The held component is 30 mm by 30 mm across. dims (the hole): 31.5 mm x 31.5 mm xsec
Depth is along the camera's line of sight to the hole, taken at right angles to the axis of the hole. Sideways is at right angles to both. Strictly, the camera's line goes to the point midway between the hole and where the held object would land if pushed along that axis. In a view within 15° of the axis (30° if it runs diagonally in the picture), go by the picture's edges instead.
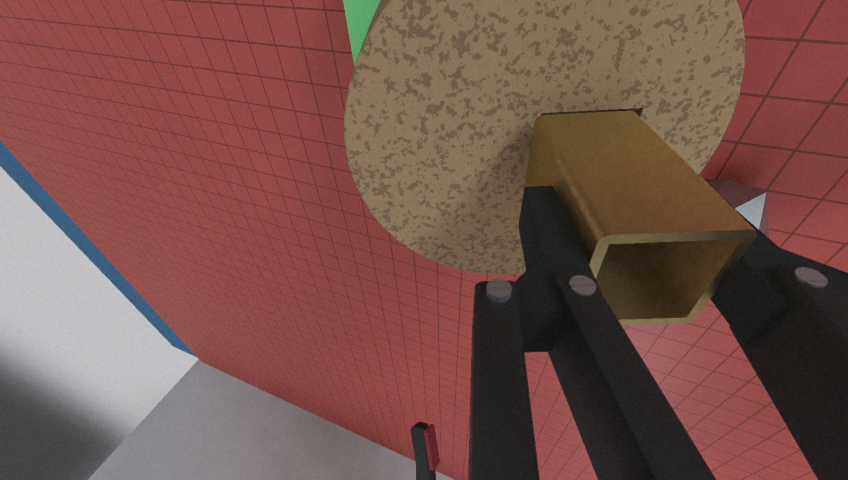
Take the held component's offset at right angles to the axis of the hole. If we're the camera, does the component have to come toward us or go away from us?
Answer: away from us

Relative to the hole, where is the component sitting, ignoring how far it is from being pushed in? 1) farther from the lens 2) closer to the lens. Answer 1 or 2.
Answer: 2

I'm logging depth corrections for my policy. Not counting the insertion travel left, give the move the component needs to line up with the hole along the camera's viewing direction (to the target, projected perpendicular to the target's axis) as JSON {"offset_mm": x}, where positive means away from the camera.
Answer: {"offset_mm": 5}

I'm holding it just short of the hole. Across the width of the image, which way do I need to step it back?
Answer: To the right.

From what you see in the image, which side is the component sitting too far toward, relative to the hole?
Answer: The left
